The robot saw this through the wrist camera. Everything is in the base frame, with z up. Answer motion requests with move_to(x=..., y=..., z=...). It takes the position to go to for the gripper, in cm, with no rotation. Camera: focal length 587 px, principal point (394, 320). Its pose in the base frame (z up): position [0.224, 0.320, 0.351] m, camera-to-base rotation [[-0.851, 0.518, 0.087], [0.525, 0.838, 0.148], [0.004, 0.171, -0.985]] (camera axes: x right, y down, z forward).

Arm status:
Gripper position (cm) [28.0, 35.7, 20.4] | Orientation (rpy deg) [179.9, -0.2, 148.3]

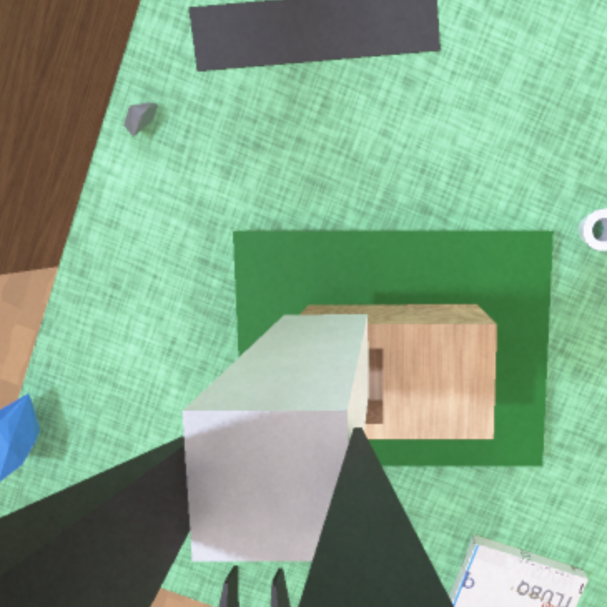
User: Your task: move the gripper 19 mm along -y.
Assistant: move_to(x=28.0, y=33.8, z=20.4)
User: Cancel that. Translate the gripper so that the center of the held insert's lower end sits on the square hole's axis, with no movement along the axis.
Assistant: move_to(x=28.4, y=37.6, z=20.4)
